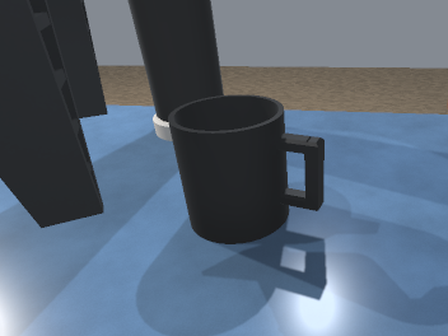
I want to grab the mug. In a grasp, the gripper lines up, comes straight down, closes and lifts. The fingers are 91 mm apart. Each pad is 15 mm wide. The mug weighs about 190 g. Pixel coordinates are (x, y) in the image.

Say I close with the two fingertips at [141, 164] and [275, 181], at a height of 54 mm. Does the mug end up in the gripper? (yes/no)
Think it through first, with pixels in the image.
Way in: clear.
The fingers overlap it by 27 mm from their tips.
They meet a corner or a slope.
That's too steep for friction to hold.
Answer: no
